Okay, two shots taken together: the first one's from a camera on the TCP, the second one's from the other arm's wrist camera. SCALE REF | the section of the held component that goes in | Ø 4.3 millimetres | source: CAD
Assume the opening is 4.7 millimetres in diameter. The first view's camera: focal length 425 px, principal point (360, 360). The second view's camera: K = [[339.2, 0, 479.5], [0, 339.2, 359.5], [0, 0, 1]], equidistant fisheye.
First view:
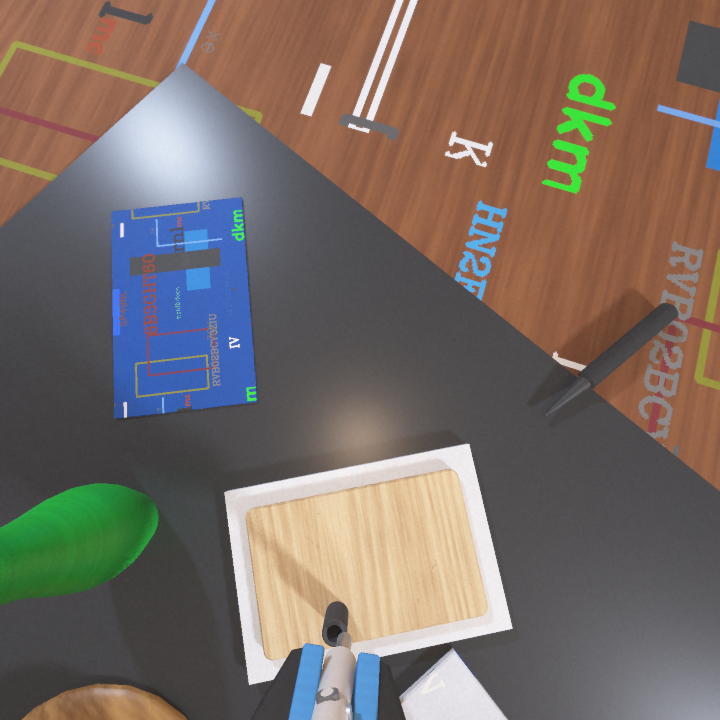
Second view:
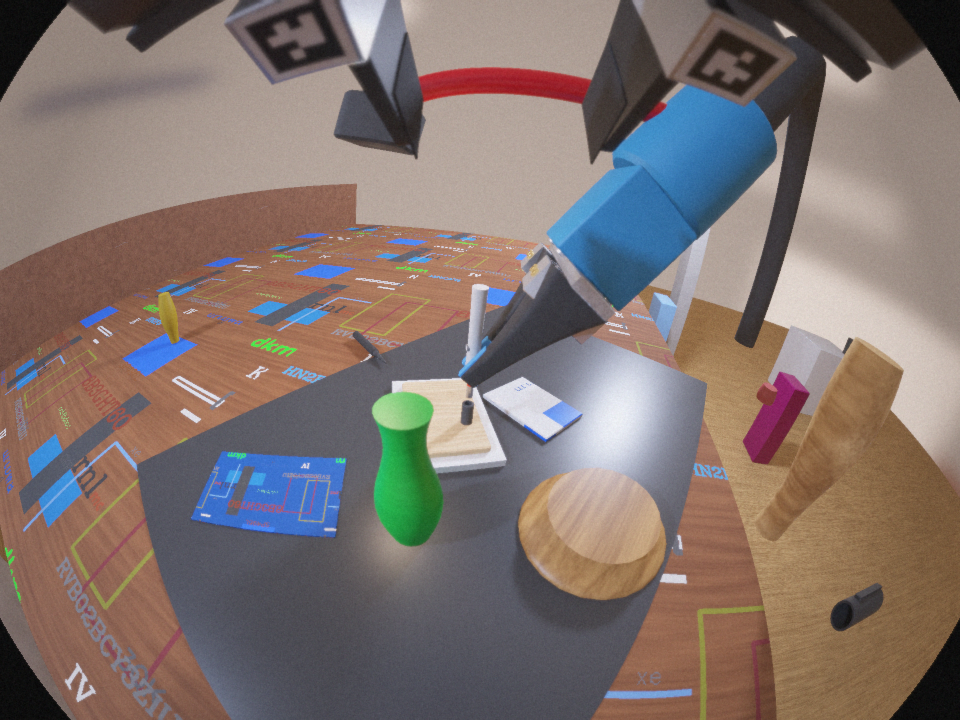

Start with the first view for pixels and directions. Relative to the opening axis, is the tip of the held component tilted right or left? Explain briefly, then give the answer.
Tip at (344, 639)
30 mm back along its center line: (333, 702)
If it were straight, that would be at (339, 702)
The difference has a component of 6.4 px left
At about 4.54 px/mm, that's 6.4 / 4.54 = 1.4 mm
Its back end leans asin(1.4 / 30) = 3° that way, so its tip points right
Answer: right
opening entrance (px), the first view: (334, 633)
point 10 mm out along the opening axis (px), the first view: (332, 650)
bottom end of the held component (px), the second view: (469, 396)
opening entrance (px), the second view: (468, 403)
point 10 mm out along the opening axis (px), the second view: (469, 389)
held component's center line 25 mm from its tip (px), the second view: (472, 362)
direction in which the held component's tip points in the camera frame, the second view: [-0.10, 0.85, 0.52]
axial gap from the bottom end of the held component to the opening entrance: 2.9 mm
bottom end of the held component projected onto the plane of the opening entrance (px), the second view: (468, 400)
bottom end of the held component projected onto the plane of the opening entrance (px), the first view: (344, 635)
